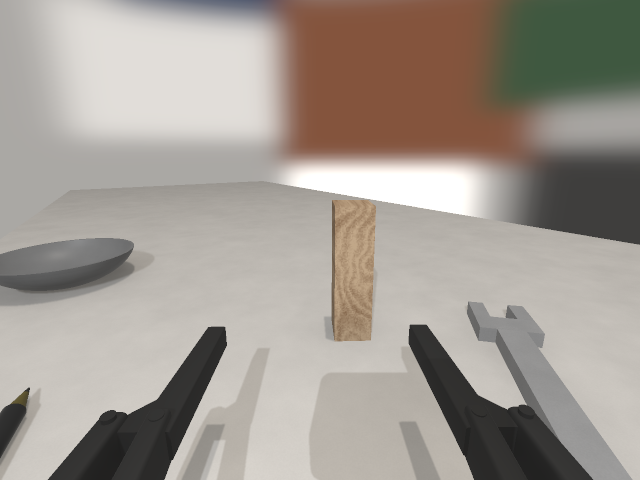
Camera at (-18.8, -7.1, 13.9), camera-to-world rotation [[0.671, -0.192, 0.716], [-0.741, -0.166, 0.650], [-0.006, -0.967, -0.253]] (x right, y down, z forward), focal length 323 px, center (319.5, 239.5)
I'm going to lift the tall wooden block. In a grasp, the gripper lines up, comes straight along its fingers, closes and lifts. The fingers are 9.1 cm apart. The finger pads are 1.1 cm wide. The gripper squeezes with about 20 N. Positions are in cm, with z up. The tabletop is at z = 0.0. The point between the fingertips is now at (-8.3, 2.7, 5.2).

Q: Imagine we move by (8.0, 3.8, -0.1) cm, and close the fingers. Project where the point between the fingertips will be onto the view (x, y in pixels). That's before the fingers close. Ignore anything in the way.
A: (352, 275)

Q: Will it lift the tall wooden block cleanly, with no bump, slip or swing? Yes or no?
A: Yes

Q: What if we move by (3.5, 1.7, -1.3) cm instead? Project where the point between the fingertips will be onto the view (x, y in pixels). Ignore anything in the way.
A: (335, 322)

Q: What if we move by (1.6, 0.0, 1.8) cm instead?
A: (338, 292)

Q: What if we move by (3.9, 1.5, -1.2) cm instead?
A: (342, 318)
